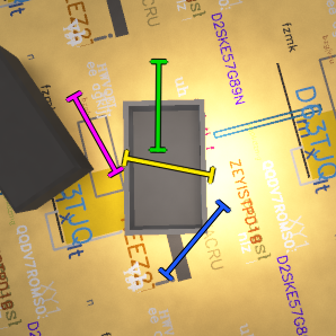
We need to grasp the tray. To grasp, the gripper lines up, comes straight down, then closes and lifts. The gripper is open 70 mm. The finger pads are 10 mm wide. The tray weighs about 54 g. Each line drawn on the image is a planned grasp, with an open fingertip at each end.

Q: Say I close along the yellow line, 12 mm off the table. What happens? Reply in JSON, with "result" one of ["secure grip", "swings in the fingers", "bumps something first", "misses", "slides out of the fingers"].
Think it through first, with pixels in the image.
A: Open fingertips: (125, 158) and (211, 175)
Way in: clear.
The fingers overlap it by 24 mm from their tips.
Width at the pads: 64 mm
Once gripped, the pads press on it about 10° from head-on.
Weight: about 54 g
Center of mass: (166, 167), 1 mm horizontally from the middle of where it's gripped
The pads can hold that.
Answer: {"result": "secure grip"}
